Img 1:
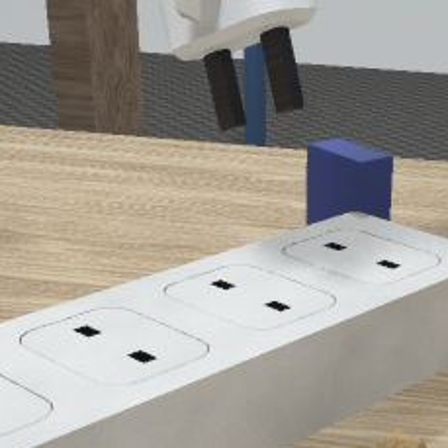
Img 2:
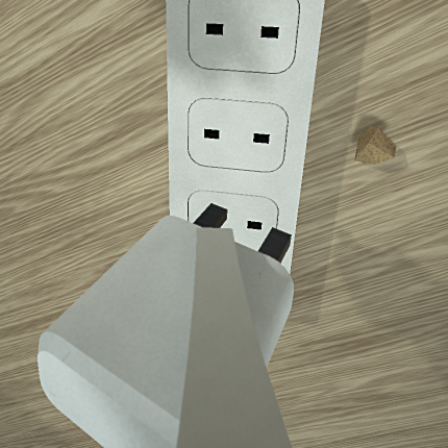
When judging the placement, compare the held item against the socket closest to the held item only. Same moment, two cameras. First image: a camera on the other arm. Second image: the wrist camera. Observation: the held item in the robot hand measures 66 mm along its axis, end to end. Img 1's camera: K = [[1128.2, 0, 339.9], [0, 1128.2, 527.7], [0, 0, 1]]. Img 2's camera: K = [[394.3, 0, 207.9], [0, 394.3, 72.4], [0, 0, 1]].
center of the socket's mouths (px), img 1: x=249, y=295
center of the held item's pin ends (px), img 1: x=261, y=120
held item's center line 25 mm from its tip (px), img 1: x=238, y=15
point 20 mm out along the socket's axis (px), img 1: x=248, y=225
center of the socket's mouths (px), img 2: x=236, y=136
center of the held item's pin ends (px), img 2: x=249, y=222
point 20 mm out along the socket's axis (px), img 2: x=232, y=161
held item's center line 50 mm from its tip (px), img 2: x=158, y=351
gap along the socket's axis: 49.5 mm
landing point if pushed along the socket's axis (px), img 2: x=254, y=143
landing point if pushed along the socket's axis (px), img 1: x=262, y=305

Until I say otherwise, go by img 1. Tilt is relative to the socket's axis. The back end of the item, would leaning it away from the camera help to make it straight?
No

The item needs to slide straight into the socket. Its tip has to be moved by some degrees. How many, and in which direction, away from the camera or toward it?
17.6 degrees, away from the camera.

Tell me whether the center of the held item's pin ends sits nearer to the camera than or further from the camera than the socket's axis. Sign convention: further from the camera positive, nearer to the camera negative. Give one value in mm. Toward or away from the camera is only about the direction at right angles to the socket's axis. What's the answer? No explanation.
-7.8

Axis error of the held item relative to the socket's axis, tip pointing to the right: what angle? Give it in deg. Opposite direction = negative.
12.5

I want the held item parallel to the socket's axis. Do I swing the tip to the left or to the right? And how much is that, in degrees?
left, 12.5°

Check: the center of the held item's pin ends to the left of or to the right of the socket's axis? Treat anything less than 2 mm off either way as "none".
right
